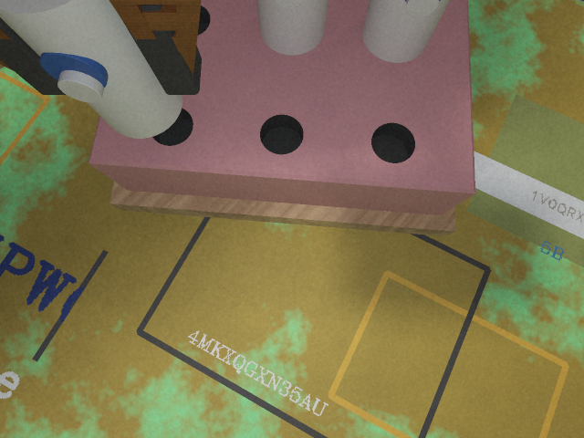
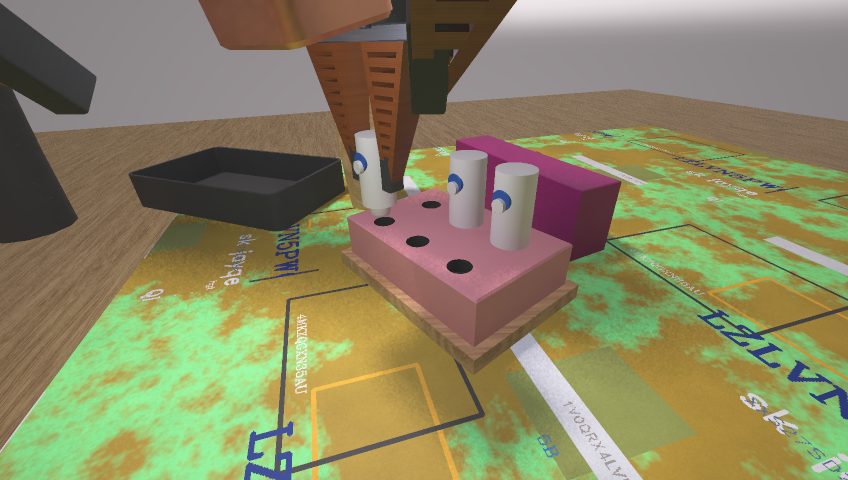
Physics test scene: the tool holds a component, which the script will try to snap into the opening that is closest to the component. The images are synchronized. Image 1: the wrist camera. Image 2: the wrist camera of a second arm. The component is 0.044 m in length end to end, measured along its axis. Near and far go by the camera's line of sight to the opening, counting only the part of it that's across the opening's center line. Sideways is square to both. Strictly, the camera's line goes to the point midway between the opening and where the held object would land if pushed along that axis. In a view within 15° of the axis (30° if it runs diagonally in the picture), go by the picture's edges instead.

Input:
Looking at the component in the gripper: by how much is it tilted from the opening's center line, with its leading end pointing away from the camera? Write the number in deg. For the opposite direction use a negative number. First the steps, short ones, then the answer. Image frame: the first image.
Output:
If it were straight, the component would be seen about 35° from end-on
It's seen about 35° from end-on
Its top leans 35 - 35 = 0°
=> 0

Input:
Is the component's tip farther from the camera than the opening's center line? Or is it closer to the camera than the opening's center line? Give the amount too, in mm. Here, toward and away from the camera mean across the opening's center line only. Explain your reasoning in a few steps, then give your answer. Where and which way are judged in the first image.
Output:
The first image: leading end at (154, 117), opening at (171, 125)
The second image: leading end at (380, 213), opening at (384, 221)
Let g be the gap along the axis, d the offset away from the first image's camera, and s the offset to the right in the first image
s ≈ -2.4 mm
In the first image it looks 4.0 mm out along the axis: 0.55 g + 0.84 d + 0.02 s = 4.0
In the second image it looks 4.6 mm out along the axis: 0.9 g + 0.42 d - 0.13 s = 4.6
Solving: g = 3.6 mm, d = 2.4 mm
=> 2.4 mm farther

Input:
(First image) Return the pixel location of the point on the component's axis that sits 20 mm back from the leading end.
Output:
(117, 66)

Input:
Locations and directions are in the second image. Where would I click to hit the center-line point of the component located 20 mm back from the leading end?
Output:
(377, 178)

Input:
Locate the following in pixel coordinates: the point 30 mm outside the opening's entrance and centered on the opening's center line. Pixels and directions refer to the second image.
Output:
(379, 168)

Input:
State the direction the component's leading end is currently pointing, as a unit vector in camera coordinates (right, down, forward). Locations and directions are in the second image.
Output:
[0.02, 0.87, 0.49]

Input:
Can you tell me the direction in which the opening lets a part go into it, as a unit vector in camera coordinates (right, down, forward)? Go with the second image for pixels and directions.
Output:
[0.02, 0.87, 0.49]

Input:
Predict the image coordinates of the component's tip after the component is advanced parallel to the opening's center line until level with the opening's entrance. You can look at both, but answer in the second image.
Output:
(381, 219)

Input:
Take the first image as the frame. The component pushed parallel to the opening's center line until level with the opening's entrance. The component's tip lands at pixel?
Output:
(159, 124)

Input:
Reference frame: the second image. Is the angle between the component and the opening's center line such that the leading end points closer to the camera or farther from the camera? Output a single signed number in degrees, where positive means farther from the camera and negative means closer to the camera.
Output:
0
